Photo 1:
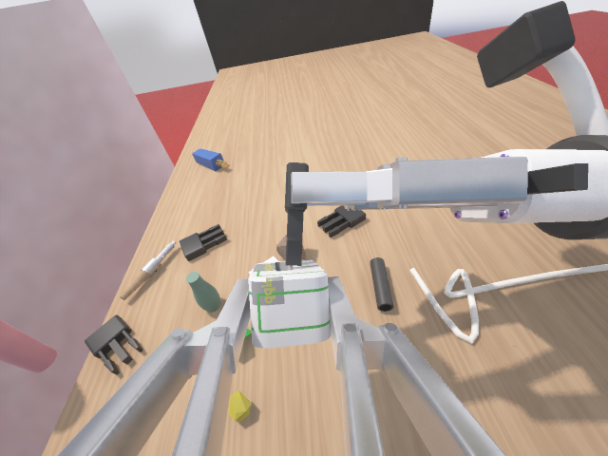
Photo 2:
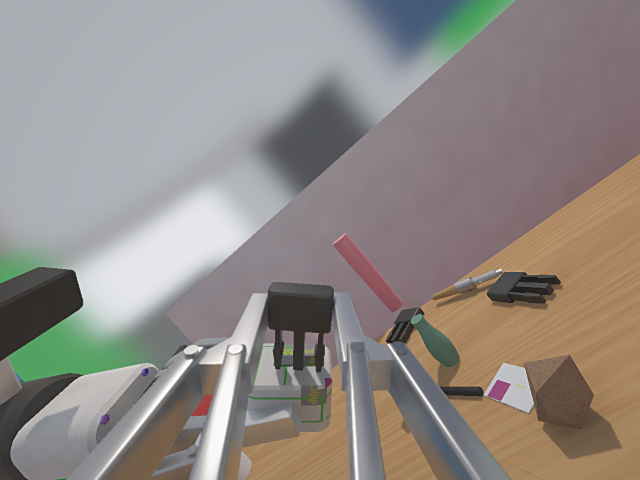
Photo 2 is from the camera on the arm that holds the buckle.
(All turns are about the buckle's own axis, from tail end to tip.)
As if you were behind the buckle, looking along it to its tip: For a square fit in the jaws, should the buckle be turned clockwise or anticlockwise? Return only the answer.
Anticlockwise
